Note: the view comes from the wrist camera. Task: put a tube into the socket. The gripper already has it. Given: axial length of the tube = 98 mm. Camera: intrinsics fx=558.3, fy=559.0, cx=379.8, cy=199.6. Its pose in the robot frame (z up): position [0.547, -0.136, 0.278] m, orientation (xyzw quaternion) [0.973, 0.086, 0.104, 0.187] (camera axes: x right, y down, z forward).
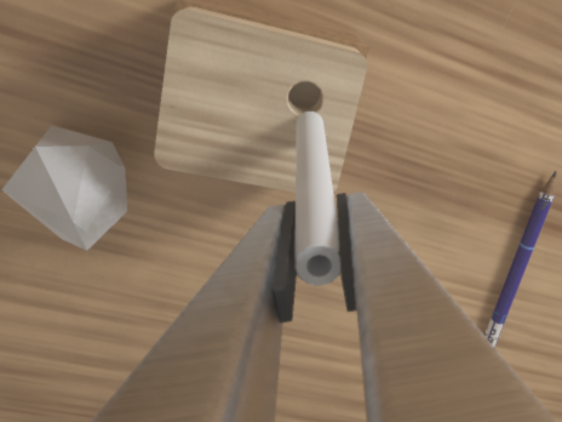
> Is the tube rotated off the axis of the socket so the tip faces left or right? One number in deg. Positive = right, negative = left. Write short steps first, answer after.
Tip at (309, 124)
50 mm back along its center line: (313, 176)
If it were straight, that would be at (319, 171)
The difference has a component of 6.8 px left
At about 3.63 px/mm, that's 6.8 / 3.63 = 1.9 mm
Its back end leans asin(1.9 / 50) = 2° that way, so its tip points right
So: 2
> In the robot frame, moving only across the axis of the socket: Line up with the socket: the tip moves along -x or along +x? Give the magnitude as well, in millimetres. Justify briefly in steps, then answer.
Move right ≈ -1.1 mm, along [0.98, 0.21, 0.00]
Move down in the image ≈ -9.1 mm, along [0.21, -0.98, 0.00]
x: -1.1 × 0.98 + -9.1 × 0.21 = -3.0 mm
So: 3.0 mm -x
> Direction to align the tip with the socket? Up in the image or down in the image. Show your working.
Tip at (309, 124), socket at (305, 99)
Gap along the axis ≈ 0.4 mm
Pushed straight in, it lands at (309, 124)
Its miss has a component of 25.3 px down in the image
Scale that way ≈ 2.78 px/mm
Offset = 25.3 / 2.78 = 9.1 mm
So: Up
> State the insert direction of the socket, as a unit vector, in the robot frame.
[0.00, 0.00, -1.00]
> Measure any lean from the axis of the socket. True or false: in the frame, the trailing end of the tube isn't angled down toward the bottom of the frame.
False
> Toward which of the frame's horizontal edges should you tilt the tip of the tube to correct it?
Toward the bottom edge
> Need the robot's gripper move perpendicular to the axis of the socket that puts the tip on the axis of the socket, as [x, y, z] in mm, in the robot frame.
[-3.0, 8.7, 0.0]
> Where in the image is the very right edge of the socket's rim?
(322, 98)
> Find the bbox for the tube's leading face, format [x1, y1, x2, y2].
[296, 111, 323, 137]
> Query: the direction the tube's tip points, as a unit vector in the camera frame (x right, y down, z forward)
[-0.13, -0.41, 0.90]
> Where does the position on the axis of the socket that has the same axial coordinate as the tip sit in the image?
(305, 99)
